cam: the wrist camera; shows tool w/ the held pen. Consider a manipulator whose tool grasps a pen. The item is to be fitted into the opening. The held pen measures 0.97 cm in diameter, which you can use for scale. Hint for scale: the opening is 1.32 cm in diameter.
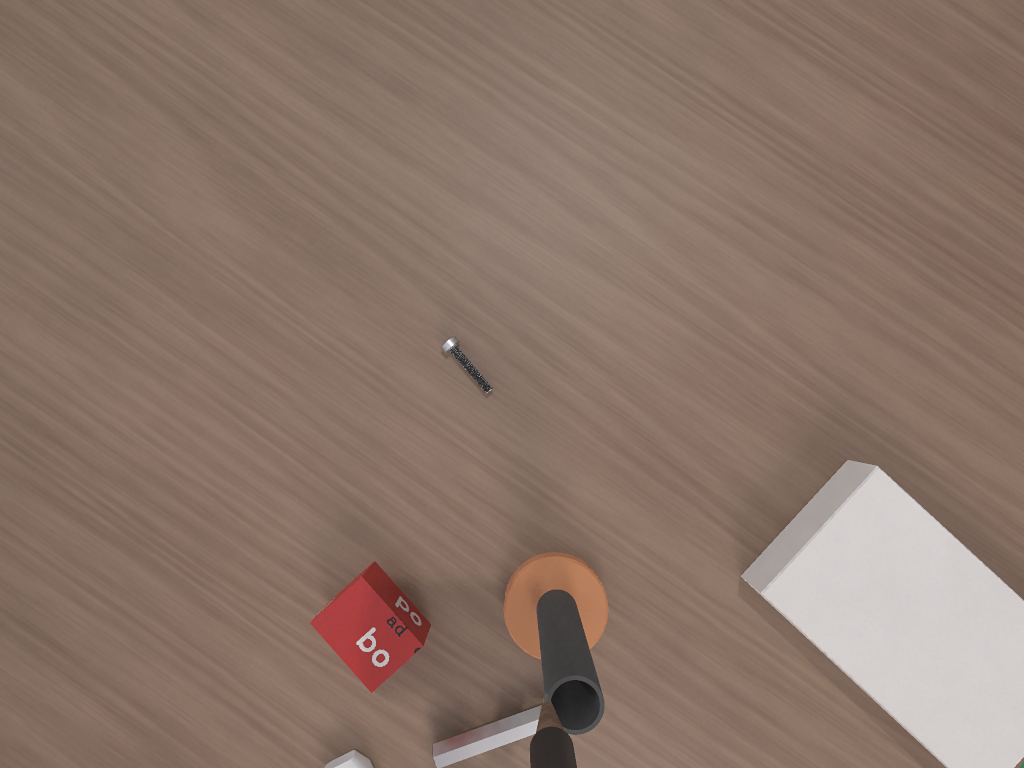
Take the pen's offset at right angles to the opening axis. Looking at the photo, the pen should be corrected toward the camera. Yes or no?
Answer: No

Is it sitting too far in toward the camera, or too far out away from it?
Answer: Too far in toward the camera

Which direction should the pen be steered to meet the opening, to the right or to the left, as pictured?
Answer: It should be steered to the right.
